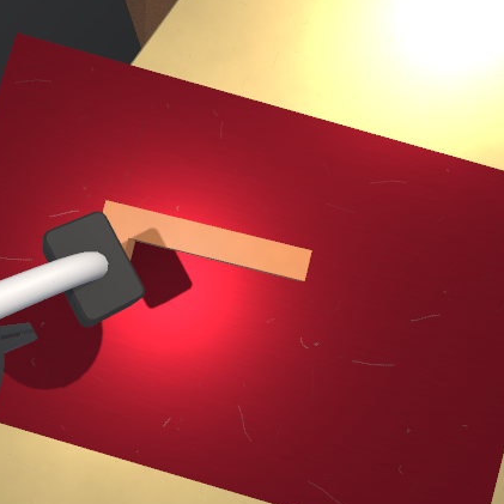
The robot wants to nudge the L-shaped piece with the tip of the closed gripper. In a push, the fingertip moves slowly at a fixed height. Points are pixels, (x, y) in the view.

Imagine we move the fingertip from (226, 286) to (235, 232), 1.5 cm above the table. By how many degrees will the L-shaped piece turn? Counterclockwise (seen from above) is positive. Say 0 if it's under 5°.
19
